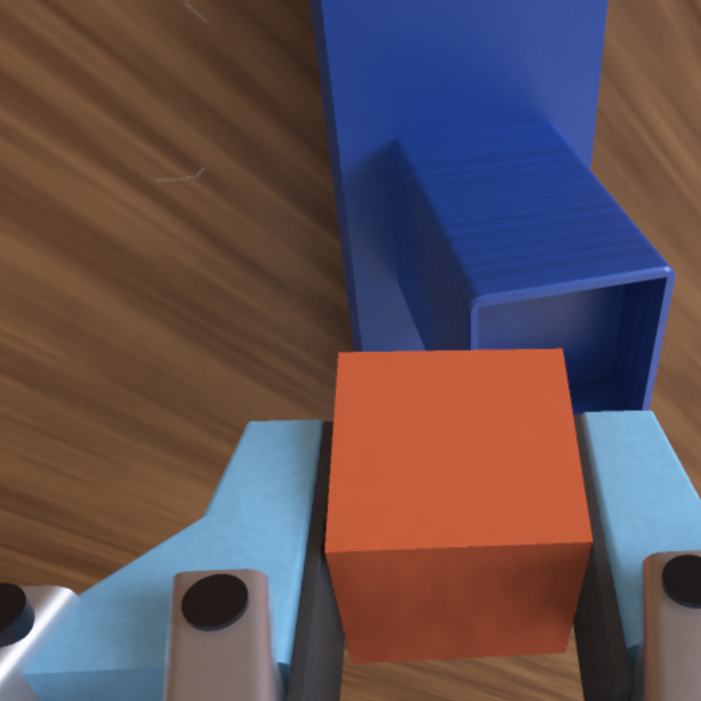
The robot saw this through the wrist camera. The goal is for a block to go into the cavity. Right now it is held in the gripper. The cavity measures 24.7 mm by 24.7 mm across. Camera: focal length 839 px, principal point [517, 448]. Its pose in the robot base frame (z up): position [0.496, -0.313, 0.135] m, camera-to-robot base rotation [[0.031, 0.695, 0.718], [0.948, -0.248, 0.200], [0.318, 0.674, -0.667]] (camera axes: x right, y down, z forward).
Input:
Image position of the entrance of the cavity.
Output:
[567, 370]
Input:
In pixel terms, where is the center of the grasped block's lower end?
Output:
[452, 421]
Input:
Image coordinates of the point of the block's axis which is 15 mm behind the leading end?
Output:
[457, 544]
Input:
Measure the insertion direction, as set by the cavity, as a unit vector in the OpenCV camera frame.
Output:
[-0.32, -0.67, 0.67]
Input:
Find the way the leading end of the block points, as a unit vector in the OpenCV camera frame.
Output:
[-0.08, -0.79, 0.61]
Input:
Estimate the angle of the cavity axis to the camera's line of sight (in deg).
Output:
45
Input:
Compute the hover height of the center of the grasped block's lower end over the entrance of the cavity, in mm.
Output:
16.1
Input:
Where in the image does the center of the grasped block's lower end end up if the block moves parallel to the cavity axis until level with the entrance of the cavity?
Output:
[415, 332]
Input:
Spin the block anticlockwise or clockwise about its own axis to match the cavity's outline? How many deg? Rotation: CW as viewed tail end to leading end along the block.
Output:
0°
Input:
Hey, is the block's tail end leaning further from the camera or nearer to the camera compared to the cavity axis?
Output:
Further
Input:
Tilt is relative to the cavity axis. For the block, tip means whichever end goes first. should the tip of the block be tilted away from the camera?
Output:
yes
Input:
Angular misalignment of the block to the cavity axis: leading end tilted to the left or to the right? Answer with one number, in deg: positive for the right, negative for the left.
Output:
15
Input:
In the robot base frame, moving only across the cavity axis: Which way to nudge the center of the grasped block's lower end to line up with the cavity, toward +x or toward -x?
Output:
+x
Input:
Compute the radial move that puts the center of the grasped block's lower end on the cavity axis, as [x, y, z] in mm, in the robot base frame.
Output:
[11.7, 19.2, 0.0]
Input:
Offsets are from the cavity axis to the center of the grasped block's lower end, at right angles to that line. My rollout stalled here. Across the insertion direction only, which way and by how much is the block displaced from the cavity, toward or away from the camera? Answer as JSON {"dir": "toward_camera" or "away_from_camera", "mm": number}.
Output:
{"dir": "toward_camera", "mm": 17.0}
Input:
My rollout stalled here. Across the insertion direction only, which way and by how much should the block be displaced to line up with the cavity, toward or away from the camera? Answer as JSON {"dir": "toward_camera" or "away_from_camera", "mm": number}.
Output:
{"dir": "away_from_camera", "mm": 17.0}
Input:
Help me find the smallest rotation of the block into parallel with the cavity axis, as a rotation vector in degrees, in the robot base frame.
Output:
[-14, -7, 0]
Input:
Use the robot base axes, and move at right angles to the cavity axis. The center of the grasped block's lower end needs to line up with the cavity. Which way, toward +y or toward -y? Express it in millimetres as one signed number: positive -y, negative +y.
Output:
-19.2
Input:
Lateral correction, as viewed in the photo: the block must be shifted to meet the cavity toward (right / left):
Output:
Right
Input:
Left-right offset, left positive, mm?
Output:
14.7 mm
